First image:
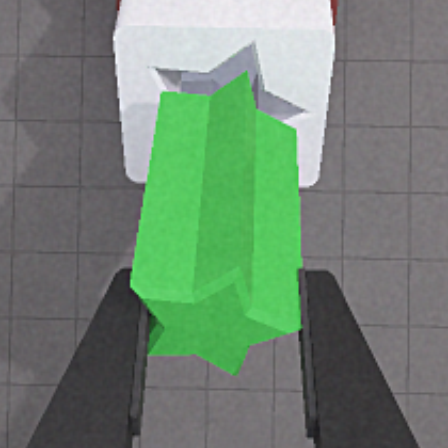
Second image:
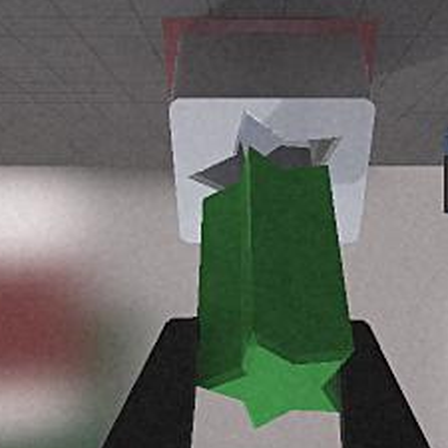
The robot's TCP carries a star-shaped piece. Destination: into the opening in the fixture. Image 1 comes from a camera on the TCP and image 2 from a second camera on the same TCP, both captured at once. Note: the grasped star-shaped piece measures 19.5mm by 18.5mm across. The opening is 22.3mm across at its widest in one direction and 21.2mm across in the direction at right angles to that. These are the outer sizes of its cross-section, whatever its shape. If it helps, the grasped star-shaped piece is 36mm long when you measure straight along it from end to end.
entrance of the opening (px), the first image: x=222, y=112
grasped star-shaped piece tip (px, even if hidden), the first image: x=223, y=123
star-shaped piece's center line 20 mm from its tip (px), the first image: x=216, y=226
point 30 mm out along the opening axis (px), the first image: x=216, y=271
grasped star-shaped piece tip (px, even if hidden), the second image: x=270, y=193
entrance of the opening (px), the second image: x=270, y=176
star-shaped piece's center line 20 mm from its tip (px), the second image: x=275, y=291
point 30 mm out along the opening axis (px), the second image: x=274, y=326
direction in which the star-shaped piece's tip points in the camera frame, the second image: [-0.02, -0.69, 0.72]
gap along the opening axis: 3.3 mm
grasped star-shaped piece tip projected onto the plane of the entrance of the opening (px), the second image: x=270, y=180
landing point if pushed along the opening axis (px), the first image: x=223, y=108
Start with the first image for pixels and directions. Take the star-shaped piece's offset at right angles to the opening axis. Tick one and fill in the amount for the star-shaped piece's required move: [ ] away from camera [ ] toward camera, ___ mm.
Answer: Away from camera, 0.7 mm
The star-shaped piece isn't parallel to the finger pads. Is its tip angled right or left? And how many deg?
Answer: right, 2°
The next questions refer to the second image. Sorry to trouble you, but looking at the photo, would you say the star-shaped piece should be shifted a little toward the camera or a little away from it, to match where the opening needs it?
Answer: toward
